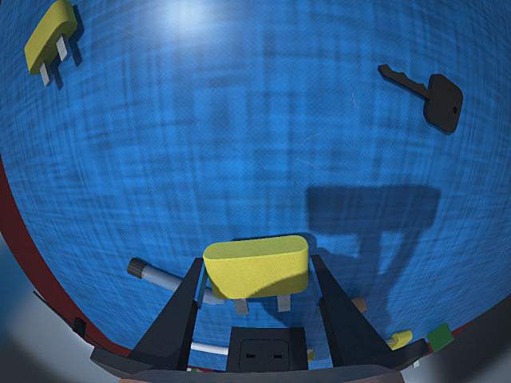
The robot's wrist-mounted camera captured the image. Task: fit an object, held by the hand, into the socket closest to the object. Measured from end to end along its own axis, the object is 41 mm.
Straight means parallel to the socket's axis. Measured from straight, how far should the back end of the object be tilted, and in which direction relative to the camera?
10°, toward the camera

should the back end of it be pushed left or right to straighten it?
right

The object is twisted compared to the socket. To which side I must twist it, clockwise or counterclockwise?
Clockwise
